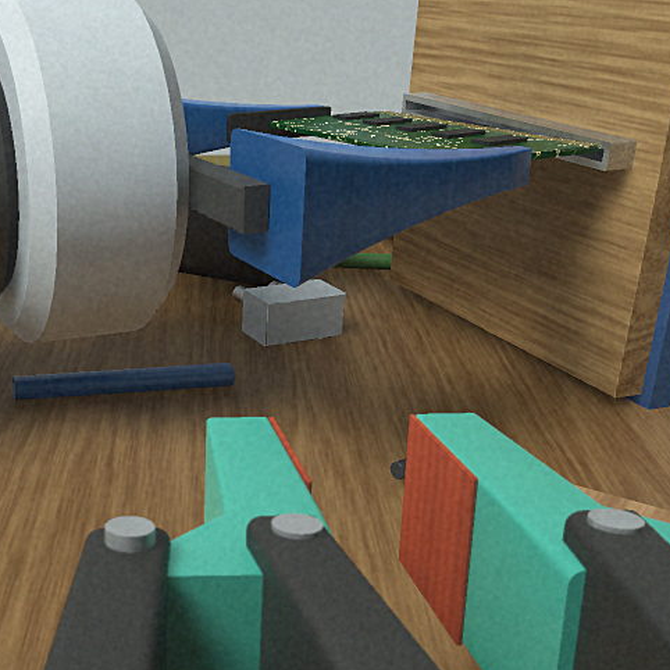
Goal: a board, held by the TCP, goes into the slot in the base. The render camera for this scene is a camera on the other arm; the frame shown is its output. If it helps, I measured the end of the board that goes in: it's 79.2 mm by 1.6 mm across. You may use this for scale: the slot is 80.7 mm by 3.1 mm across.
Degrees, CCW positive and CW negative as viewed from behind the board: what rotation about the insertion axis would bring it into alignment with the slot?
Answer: -2°

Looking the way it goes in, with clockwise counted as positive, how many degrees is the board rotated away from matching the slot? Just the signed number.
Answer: -2

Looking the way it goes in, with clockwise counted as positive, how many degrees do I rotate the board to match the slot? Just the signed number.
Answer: +2

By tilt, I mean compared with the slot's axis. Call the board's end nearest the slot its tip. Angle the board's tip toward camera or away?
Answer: toward

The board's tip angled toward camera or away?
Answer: away
